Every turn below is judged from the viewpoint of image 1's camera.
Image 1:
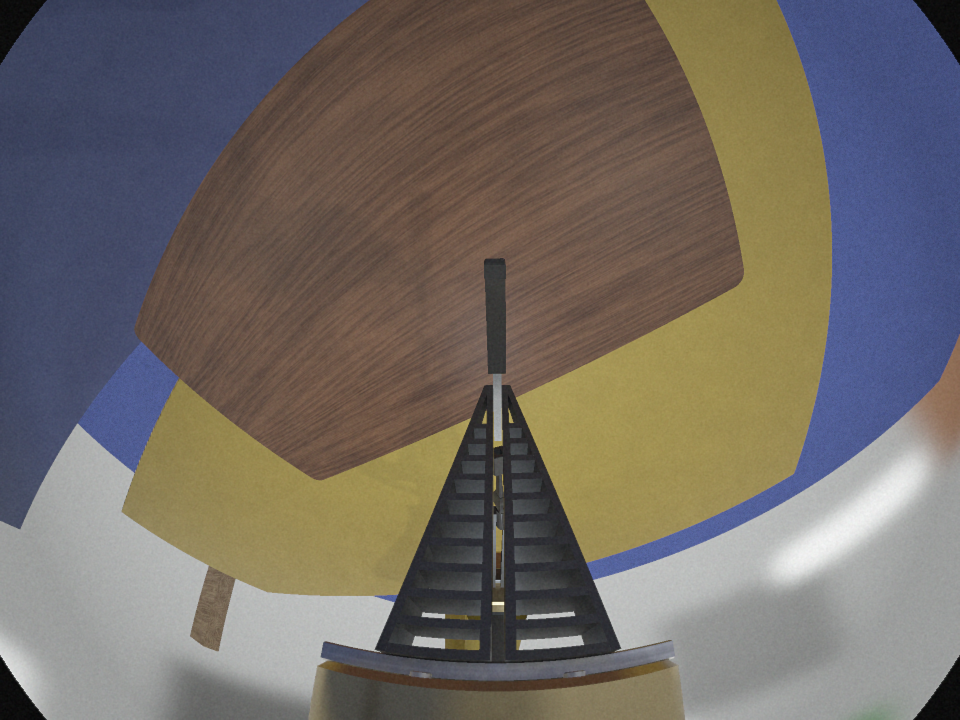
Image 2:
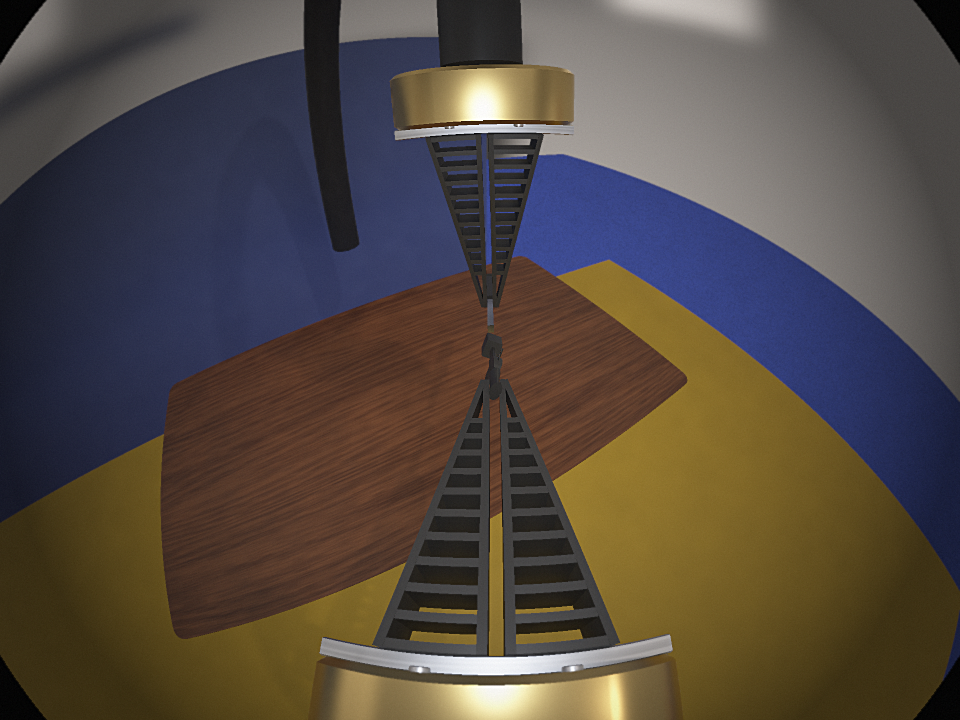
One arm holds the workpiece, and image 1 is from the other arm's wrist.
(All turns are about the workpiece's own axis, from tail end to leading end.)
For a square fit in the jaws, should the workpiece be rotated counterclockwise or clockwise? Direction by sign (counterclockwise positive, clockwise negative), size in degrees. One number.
-21

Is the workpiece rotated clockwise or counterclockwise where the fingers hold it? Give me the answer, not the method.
Counterclockwise
